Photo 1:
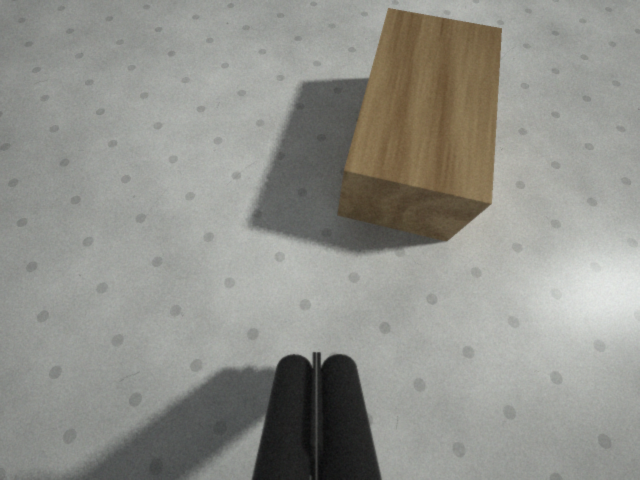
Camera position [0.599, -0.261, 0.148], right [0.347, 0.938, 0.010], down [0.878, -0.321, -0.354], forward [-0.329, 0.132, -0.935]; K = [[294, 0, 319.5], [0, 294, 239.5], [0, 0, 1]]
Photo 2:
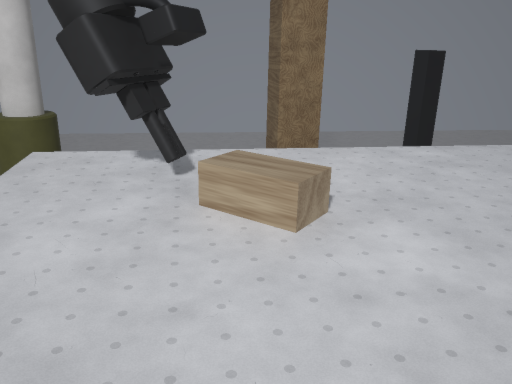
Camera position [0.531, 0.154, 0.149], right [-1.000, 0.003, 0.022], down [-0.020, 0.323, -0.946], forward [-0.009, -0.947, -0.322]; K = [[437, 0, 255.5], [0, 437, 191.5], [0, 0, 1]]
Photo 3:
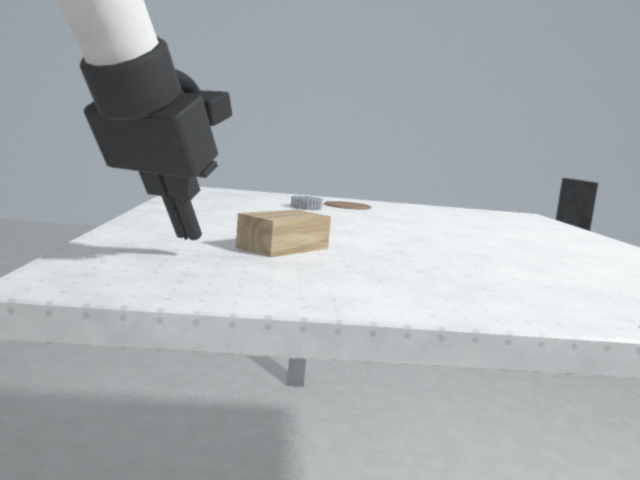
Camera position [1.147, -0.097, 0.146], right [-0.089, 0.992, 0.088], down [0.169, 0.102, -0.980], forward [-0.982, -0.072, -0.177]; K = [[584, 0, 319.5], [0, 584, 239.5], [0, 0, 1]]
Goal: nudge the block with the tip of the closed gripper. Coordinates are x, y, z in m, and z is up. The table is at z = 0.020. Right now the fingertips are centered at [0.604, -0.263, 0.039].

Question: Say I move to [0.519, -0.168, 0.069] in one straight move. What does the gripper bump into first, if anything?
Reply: The block

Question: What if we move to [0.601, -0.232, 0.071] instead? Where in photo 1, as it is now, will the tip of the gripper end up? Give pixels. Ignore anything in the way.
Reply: [426, 318]
